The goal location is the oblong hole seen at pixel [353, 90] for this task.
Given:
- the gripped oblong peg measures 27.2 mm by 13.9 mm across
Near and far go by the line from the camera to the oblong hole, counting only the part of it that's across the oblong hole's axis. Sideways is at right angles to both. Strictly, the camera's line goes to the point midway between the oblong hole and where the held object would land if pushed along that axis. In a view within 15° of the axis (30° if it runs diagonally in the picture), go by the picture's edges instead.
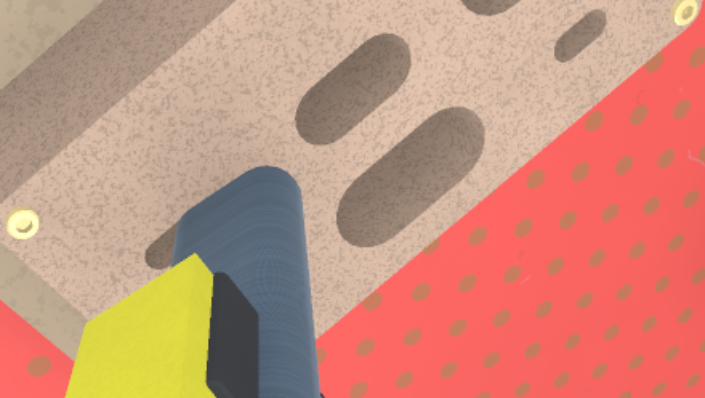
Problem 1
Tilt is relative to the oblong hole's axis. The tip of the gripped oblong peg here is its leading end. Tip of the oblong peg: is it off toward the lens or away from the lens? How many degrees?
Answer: Away from the lens, 22°
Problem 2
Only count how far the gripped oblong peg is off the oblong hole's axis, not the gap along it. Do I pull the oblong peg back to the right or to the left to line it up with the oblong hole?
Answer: right
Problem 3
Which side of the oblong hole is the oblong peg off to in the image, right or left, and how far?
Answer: Left, 33.4 mm
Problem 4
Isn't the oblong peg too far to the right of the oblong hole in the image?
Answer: No
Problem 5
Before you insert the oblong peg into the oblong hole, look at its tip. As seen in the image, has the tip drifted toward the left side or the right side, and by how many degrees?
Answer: The right side, 13 degrees
